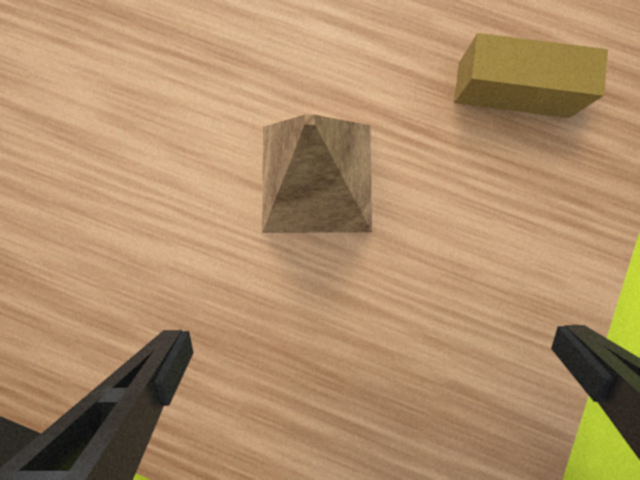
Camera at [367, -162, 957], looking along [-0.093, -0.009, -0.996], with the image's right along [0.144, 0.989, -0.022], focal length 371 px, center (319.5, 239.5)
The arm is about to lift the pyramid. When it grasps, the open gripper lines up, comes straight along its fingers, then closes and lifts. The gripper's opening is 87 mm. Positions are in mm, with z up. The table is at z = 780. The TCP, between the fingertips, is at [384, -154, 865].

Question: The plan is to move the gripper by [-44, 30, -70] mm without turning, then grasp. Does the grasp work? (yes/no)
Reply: no
